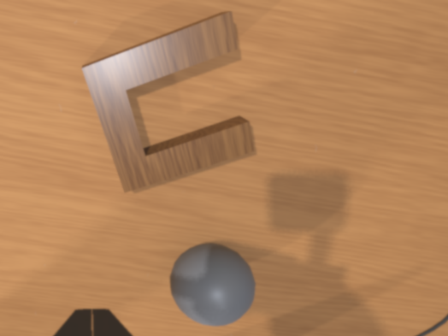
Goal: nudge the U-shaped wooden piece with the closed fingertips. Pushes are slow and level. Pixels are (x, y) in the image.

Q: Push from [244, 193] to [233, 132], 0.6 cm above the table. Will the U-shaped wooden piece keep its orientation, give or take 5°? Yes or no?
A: No
